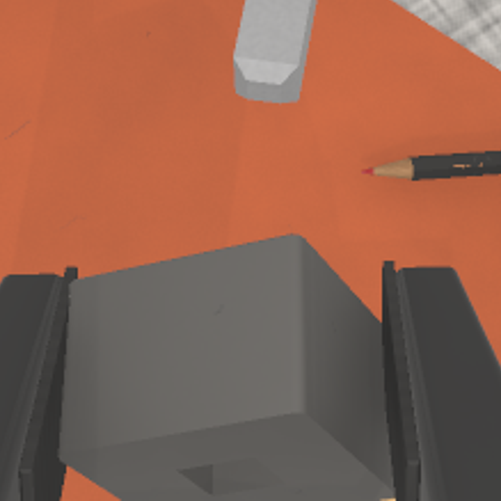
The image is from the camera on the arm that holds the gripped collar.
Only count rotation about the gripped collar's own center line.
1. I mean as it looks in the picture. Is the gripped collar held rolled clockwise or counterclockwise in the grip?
Counterclockwise
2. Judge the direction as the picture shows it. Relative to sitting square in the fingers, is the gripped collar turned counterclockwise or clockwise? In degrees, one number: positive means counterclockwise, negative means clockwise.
23
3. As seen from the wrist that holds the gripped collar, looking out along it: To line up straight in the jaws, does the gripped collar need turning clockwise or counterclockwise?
Clockwise
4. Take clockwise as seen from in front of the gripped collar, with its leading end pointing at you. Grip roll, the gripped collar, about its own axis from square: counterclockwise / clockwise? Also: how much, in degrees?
23° clockwise
